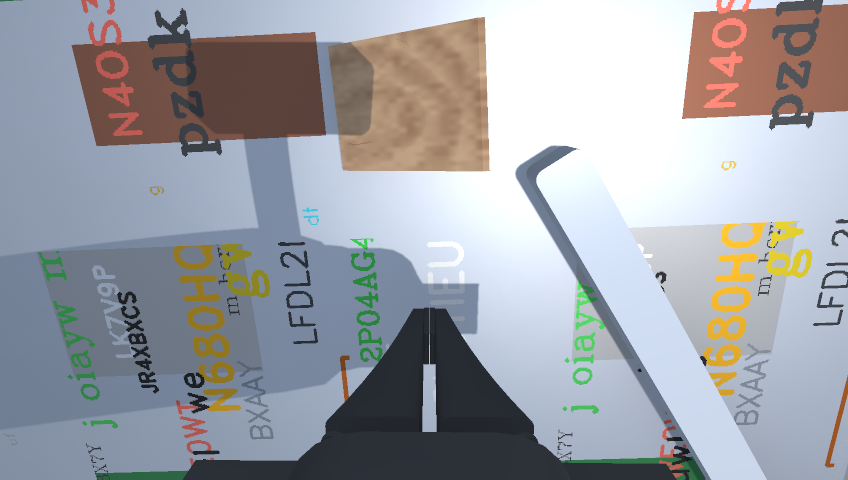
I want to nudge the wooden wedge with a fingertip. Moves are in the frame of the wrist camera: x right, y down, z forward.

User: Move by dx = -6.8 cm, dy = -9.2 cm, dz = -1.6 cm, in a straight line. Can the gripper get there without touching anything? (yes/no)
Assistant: yes

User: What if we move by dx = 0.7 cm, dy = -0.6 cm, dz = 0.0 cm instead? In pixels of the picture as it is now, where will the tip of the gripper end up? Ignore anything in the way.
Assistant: [448, 306]
